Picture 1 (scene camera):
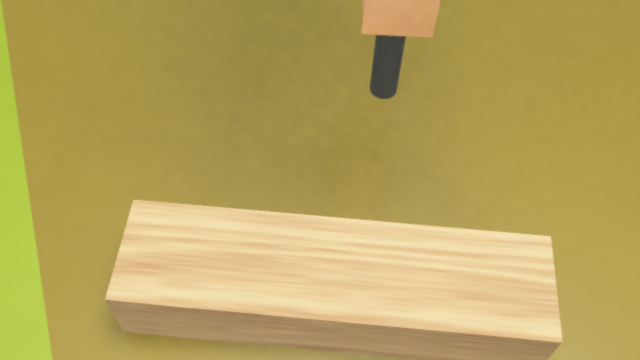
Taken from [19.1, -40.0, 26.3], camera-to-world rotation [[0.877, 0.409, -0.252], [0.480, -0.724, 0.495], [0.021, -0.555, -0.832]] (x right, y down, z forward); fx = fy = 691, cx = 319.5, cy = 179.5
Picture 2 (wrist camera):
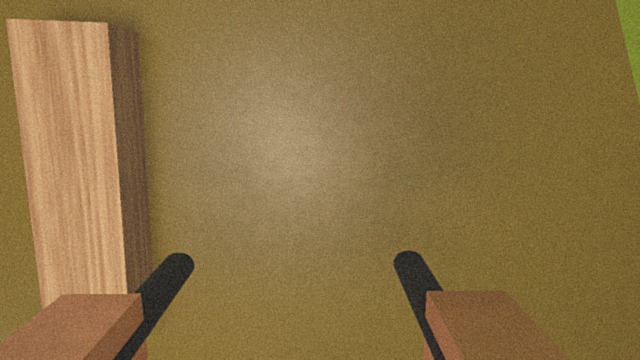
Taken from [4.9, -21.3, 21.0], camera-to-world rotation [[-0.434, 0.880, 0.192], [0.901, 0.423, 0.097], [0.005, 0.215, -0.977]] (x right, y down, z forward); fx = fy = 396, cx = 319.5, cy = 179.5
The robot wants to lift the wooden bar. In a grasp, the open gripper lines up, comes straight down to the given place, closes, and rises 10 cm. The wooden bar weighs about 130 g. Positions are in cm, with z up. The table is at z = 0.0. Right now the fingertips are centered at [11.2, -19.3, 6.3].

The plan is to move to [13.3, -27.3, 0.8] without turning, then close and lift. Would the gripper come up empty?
Yes.
